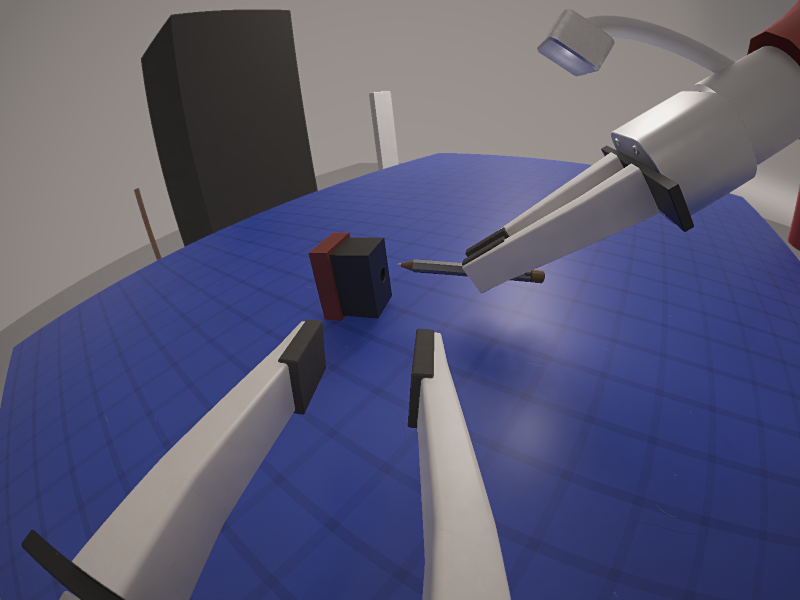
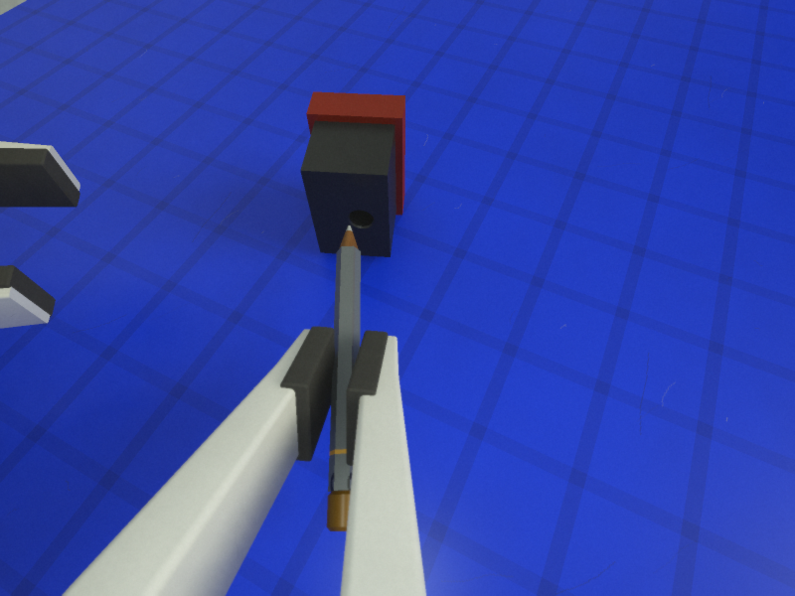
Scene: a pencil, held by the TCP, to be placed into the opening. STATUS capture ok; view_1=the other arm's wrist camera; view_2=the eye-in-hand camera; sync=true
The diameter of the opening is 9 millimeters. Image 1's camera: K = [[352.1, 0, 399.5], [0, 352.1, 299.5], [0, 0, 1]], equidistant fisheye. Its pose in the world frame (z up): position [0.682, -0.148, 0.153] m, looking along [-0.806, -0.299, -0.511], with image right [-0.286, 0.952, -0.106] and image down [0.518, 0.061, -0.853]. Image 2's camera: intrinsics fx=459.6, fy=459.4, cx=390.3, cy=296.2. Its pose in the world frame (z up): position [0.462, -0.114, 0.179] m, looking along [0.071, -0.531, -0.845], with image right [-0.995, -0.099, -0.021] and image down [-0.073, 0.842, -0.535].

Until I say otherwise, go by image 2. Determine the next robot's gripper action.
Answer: Tilt the pencil's back end 8° left and 4° closer to the camera, pivoting on its leading end. Shift the pencil 3.8 mm right and 8.4 mm farther from the camera. Then guide it straight in.
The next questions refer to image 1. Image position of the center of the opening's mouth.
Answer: [383, 275]
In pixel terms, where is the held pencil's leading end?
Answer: [397, 264]
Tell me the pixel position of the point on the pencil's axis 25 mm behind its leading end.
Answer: [435, 267]
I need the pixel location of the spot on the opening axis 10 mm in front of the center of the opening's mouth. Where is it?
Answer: [397, 275]
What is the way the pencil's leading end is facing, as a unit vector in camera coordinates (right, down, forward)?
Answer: [-0.99, -0.09, 0.15]
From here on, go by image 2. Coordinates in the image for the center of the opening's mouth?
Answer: [360, 219]
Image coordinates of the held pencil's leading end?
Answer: [349, 226]
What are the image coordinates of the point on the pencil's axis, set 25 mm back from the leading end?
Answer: [347, 289]
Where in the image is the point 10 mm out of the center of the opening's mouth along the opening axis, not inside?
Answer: [357, 240]
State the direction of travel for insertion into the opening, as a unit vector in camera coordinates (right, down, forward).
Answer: [0.10, -0.84, 0.53]
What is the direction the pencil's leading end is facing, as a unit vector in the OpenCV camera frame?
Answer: [-0.02, -0.89, 0.45]
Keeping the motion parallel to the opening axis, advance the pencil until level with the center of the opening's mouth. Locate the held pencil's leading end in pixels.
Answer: [353, 202]
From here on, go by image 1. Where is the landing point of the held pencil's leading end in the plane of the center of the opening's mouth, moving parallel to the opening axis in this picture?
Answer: [380, 264]
